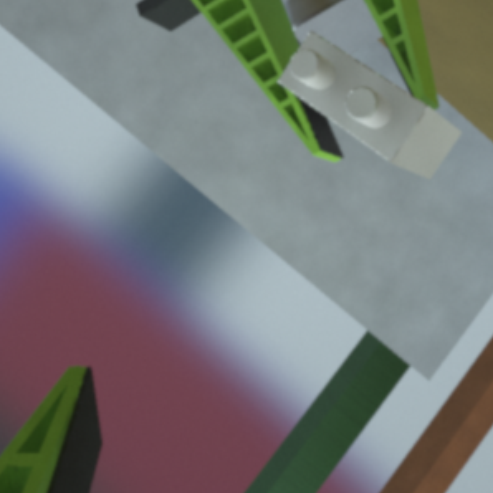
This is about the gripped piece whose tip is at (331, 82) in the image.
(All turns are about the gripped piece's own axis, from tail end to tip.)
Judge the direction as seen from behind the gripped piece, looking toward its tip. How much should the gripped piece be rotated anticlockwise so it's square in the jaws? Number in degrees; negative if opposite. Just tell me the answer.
29
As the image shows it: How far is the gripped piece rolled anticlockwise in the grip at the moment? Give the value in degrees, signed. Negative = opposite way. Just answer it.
29
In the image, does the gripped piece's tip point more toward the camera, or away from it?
toward
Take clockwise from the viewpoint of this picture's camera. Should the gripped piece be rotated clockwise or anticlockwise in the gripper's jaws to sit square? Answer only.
clockwise
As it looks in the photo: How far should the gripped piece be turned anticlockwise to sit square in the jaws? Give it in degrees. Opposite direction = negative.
-29
